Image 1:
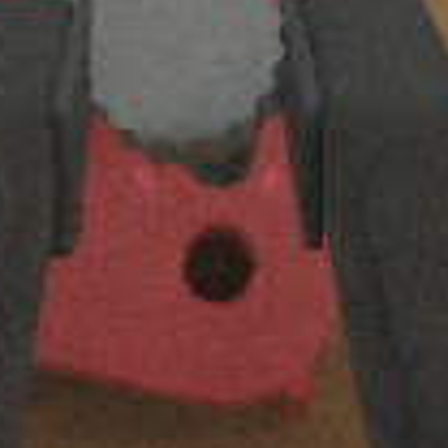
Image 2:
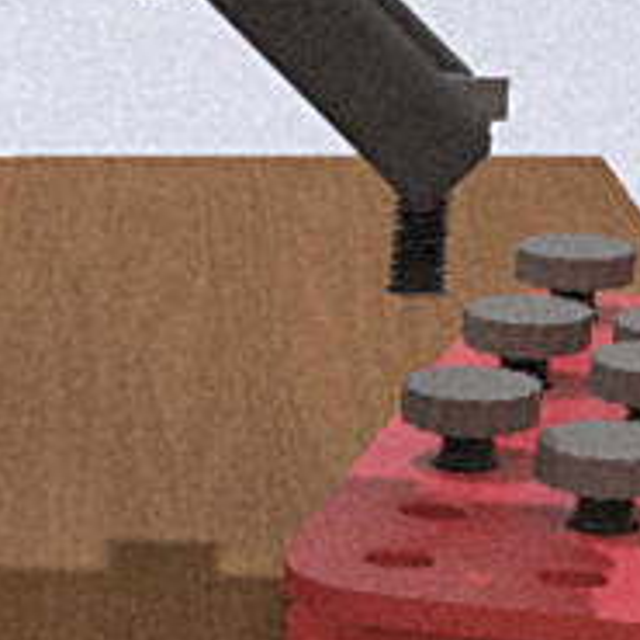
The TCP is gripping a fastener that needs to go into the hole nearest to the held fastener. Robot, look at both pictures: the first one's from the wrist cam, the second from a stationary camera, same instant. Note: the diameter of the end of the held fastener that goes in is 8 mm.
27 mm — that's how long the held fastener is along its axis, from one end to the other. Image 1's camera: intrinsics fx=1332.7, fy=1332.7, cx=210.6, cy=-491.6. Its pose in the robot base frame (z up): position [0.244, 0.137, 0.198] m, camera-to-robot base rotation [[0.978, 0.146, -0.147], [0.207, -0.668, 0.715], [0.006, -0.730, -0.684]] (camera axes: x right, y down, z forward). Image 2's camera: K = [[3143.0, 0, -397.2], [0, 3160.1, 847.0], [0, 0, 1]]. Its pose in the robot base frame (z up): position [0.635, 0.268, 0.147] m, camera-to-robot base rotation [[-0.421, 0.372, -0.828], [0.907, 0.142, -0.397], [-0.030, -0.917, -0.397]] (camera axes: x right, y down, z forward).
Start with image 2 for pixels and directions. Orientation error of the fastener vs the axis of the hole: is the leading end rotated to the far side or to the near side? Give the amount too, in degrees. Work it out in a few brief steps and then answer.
If it were straight, the fastener would be seen about 77° from end-on
It's seen about 85° from end-on
Its top leans 85 - 77 = 8° to the far side, so its leading end points to the near side
Answer: 8° to the near side
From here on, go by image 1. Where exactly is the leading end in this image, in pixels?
(221, 152)
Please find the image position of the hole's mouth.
(217, 261)
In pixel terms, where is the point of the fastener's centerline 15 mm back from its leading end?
(200, 93)
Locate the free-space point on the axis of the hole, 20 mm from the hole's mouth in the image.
(219, 201)
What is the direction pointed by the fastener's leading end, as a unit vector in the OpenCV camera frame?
[0.14, 0.72, 0.68]
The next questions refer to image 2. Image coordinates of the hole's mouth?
(399, 556)
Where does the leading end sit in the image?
(416, 294)
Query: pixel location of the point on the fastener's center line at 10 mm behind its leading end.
(421, 214)
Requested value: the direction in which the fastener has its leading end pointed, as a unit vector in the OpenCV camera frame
[0.00, 0.97, 0.26]
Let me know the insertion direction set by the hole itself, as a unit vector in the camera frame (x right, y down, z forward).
[0.03, 0.92, 0.40]
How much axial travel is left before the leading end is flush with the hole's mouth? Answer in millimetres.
34.8 mm
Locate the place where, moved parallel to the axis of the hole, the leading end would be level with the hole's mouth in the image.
(397, 556)
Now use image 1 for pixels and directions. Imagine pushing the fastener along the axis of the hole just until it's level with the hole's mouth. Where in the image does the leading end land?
(218, 263)
